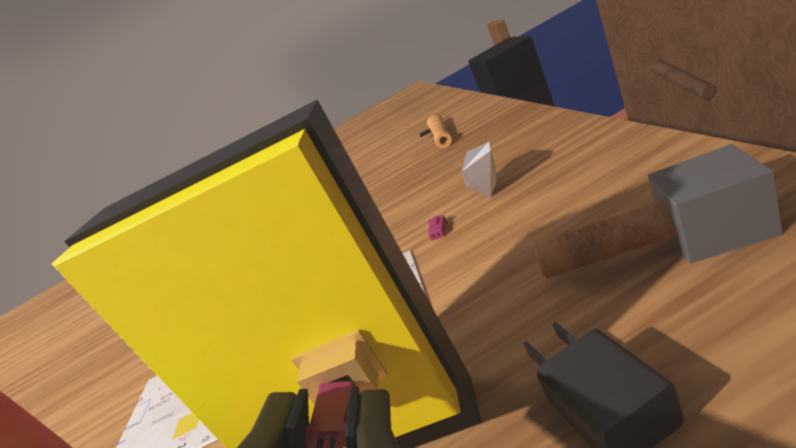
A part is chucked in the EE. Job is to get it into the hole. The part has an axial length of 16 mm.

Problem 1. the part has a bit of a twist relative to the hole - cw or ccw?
cw

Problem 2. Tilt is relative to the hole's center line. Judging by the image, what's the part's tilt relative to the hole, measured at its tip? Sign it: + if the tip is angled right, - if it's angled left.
5°

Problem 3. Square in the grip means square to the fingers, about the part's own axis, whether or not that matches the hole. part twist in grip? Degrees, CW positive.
-8°
